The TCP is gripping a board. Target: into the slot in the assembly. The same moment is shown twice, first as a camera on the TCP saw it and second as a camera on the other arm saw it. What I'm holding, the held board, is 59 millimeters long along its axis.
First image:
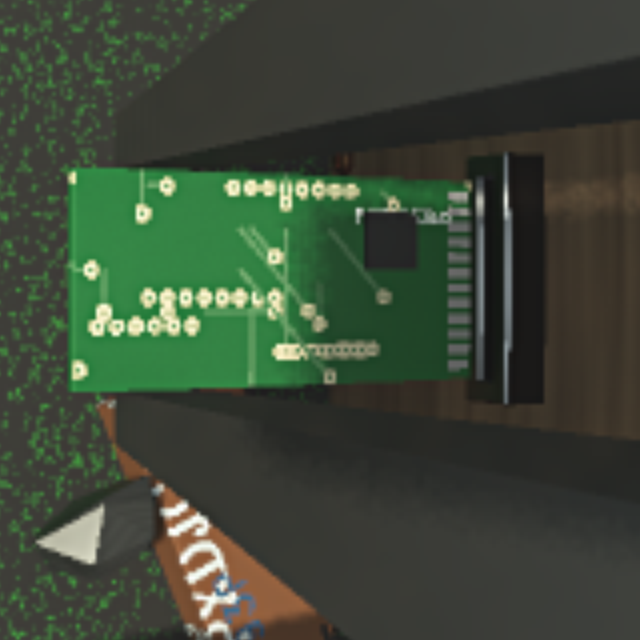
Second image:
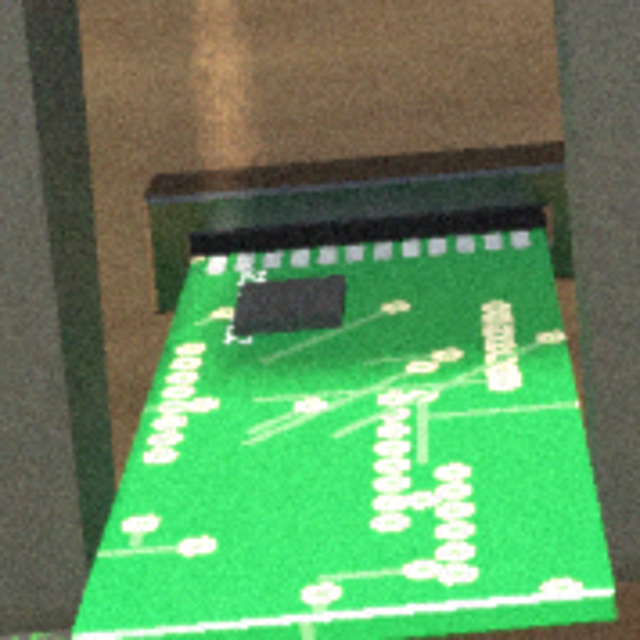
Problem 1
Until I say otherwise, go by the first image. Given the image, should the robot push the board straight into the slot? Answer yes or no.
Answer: Yes. It's lined up and straight, so guide it straight in.
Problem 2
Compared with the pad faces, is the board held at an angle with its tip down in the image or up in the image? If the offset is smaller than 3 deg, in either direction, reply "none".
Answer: none
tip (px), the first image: [467, 279]
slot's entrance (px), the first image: [486, 279]
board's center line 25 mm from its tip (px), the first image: [314, 279]
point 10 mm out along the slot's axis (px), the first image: [429, 279]
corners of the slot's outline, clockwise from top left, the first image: [479, 179], [491, 178], [491, 379], [479, 378]
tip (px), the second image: [369, 254]
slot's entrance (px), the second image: [368, 239]
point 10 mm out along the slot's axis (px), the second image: [365, 282]
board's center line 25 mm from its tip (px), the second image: [361, 376]
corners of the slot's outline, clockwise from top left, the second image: [188, 238], [545, 208], [547, 241], [191, 271]
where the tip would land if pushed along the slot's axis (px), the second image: [370, 240]
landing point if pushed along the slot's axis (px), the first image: [486, 279]
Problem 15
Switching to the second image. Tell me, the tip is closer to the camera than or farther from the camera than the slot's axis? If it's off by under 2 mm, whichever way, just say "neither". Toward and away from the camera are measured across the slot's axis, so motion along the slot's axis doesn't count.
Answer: neither
